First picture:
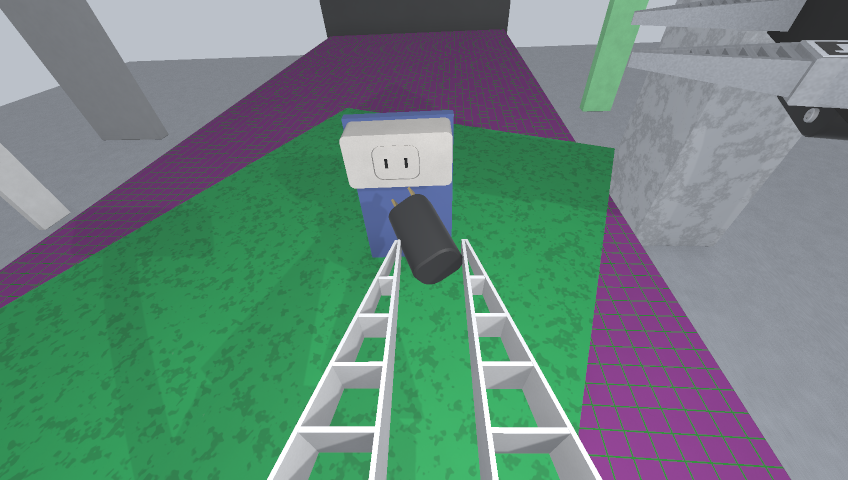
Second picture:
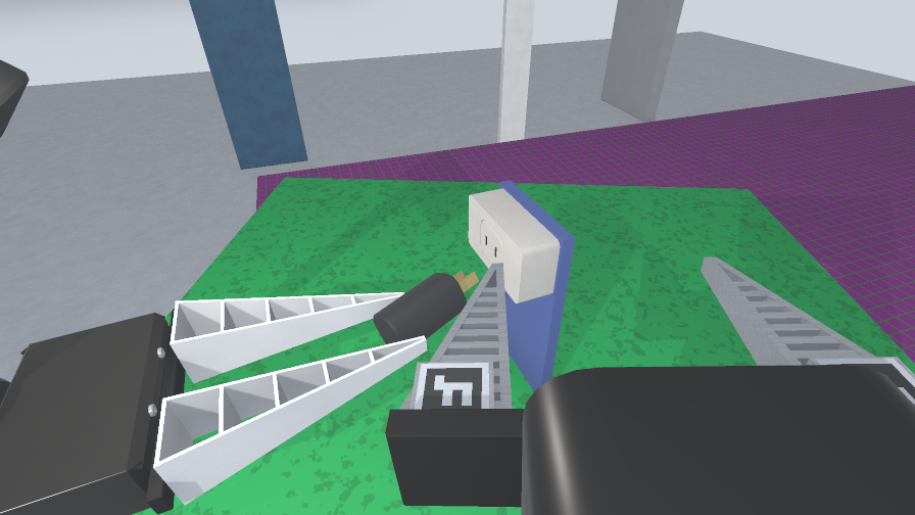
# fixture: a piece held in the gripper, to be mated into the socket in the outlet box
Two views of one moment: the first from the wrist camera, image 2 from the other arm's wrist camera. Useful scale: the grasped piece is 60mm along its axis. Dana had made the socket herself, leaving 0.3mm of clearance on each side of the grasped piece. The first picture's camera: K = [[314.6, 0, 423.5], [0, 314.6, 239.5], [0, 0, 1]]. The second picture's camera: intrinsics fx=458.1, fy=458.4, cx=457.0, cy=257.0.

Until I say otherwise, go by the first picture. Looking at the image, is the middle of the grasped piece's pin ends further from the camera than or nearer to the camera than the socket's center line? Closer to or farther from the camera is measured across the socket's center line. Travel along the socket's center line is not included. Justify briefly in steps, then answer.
The first picture: tip at (402, 195), socket at (396, 163)
The second picture: tip at (470, 275), socket at (490, 246)
Let g be the gap along the axis, d the offset away from the first picture's camera, and s the offset to the right in the first picture
s ≈ 6.4 mm
In the first picture it looks 19.0 mm out along the axis: 0.49 g + 0.87 d - 0.03 s = 19.0
In the second picture it looks 15.7 mm out along the axis: 0.93 g + 0.28 d - 0.25 s = 15.7
Solving: g = 14.4 mm, d = 13.9 mm
=> further
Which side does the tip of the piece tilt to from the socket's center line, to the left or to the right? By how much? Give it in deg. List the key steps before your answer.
Tip at (402, 195)
50 mm back along its center line: (432, 253)
If it were straight, that would be at (397, 251)
The difference has a component of 35.5 px to the right
At about 1.9 px/mm, that's 35.5 / 1.9 = 18.7 mm
Its back end leans asin(18.7 / 50) = 22° that way, so its tip points to the left
=> left, 22°
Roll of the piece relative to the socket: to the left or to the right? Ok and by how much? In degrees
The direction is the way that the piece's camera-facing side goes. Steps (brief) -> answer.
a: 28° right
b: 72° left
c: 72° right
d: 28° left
Across its tip, its midline runs from (393, 202) to (411, 189)
Matched to the socket, that would run from (391, 198) to (413, 192)
So it's rolled about 28° to the left
=> d
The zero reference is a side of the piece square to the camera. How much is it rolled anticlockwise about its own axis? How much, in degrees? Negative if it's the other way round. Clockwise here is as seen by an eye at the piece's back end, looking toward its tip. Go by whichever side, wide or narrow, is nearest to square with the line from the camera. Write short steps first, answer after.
Across its tip, its midline runs from (393, 202) to (411, 189)
Square to the camera, that would run from (392, 200) to (412, 190)
So it's rolled about 12° anticlockwise
=> 12
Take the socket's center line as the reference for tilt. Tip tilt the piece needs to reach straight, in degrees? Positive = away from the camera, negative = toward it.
+3°
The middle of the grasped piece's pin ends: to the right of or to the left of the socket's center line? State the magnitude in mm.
right, 6.4 mm
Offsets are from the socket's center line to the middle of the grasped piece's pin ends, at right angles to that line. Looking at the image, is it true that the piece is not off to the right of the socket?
No
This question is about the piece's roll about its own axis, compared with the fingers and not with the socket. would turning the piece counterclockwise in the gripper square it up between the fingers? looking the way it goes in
no
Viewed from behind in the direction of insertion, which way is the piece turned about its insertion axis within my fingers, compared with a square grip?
Anticlockwise
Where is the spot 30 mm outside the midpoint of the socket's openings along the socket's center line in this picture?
(392, 189)
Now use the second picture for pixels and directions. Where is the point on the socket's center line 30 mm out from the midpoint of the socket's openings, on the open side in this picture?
(442, 257)
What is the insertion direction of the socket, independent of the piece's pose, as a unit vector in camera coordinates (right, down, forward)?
[0.93, -0.23, 0.30]
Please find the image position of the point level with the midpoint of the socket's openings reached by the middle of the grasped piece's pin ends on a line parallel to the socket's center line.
(492, 269)
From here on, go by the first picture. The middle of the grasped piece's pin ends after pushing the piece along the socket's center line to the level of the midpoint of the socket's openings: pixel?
(403, 183)
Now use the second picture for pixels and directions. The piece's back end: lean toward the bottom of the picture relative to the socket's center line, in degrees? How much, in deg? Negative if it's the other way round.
19
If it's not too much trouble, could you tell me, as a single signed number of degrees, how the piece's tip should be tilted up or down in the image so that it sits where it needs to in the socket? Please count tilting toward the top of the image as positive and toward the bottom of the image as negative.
-19°
